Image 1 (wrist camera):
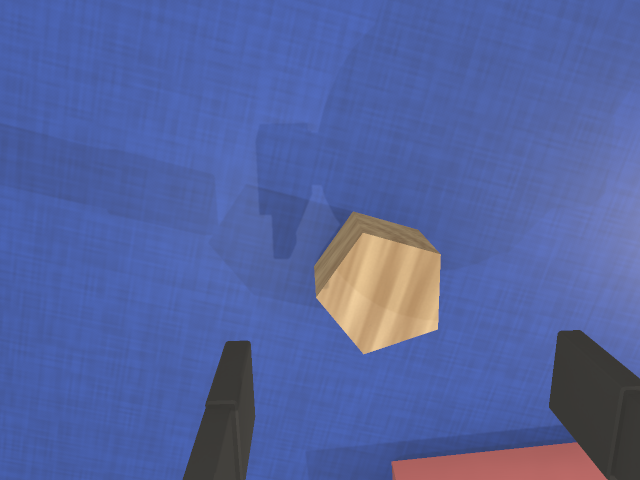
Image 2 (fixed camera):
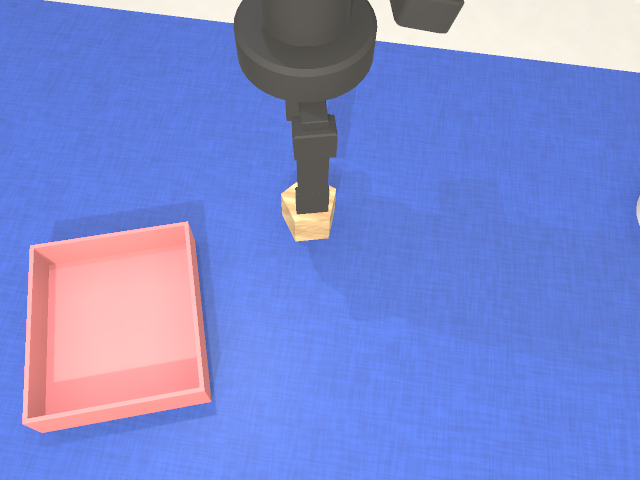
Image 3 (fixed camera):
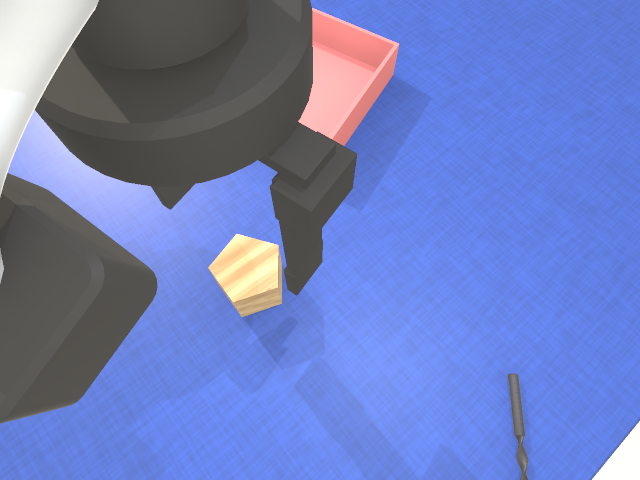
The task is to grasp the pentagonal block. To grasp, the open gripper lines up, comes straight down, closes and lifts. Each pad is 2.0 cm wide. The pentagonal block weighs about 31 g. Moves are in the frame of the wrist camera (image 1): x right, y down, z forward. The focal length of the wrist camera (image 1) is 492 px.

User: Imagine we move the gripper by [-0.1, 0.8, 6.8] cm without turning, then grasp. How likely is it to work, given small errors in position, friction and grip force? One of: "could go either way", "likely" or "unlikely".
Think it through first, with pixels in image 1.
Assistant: Open fingertips: [274, 350] and [471, 344]
Their height above the table: 2.2 cm
Way in: clear.
The fingers overlap it by 1.3 cm from their tips.
They meet a corner or a slope.
That's too steep for friction to hold.
Answer: unlikely

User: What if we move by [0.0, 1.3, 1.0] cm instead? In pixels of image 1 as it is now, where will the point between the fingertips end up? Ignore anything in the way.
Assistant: [397, 410]

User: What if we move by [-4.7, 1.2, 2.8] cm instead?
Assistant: [242, 389]

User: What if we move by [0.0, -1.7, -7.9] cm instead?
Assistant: [537, 427]

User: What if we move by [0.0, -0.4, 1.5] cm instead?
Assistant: [395, 348]

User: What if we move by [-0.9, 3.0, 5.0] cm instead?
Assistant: [354, 421]
